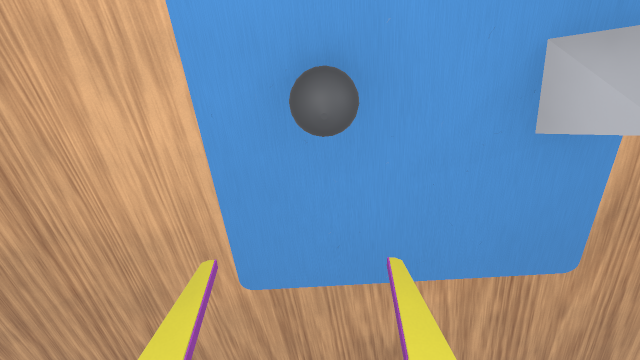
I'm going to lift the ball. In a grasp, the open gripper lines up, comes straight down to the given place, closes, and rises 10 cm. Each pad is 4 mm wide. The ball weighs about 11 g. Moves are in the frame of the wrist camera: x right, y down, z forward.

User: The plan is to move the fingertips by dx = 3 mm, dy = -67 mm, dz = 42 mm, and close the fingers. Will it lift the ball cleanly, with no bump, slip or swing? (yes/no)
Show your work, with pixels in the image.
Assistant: Open fingertips: (245, 106) and (379, 103)
Their height above the table: 17 mm
Way in: clear.
The fingers overlap it by 17 mm from their tips.
Width at the pads: 32 mm
Once gripped, the pads press on it head-on.
Weight: about 11 g
Center of mass: (324, 101), 1 mm horizontally from the middle of where it's gripped
The pads can hold that.
Answer: yes

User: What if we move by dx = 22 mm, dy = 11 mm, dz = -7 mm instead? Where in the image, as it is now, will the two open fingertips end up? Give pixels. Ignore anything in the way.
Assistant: (273, 297) and (451, 294)

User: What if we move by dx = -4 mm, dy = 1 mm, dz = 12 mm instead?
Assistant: (214, 259) and (372, 257)

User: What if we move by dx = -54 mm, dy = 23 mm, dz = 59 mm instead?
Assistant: (142, 285) and (264, 283)

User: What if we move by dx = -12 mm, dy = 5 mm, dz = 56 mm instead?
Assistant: (220, 251) and (345, 249)

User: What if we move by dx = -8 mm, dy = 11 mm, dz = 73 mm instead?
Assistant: (235, 256) and (351, 254)

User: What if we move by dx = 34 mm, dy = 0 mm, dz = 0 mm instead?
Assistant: (308, 263) and (478, 261)

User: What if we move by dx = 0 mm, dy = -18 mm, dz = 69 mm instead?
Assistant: (248, 205) and (366, 203)

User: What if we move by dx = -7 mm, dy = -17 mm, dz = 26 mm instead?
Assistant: (214, 213) and (360, 211)
